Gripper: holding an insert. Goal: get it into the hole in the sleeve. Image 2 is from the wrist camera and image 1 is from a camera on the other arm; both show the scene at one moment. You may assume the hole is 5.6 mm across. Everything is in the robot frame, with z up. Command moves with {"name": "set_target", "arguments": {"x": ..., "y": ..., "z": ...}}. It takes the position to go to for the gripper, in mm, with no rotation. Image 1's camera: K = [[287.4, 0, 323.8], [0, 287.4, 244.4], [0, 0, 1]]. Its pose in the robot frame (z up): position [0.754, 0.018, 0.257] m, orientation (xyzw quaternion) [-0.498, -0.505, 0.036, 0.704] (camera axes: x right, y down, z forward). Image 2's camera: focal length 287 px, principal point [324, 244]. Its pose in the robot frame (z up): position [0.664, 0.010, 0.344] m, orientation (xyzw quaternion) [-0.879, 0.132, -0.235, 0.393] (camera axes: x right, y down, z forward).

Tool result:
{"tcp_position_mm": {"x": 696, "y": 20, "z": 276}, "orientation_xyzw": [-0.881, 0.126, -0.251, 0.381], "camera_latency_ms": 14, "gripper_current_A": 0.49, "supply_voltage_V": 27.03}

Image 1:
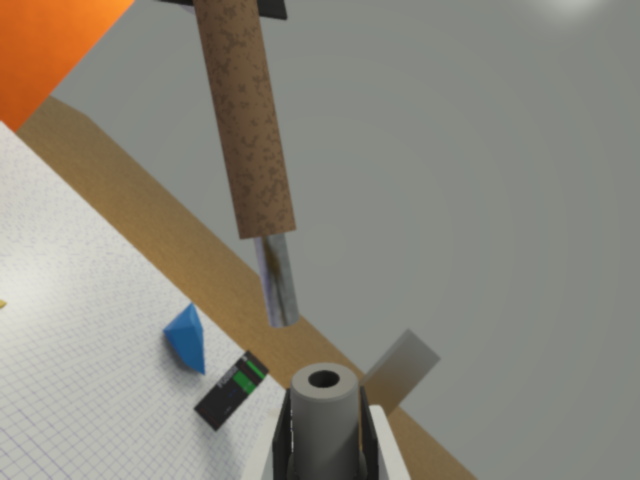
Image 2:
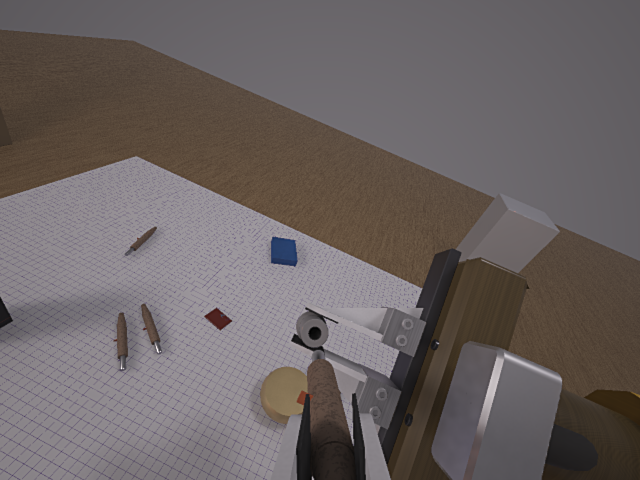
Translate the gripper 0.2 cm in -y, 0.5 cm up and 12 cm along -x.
{"name": "set_target", "arguments": {"x": 576, "y": 18, "z": 281}}
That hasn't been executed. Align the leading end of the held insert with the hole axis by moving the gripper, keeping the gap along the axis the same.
{"name": "set_target", "arguments": {"x": 697, "y": 25, "z": 281}}
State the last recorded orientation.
[-0.881, 0.126, -0.251, 0.381]
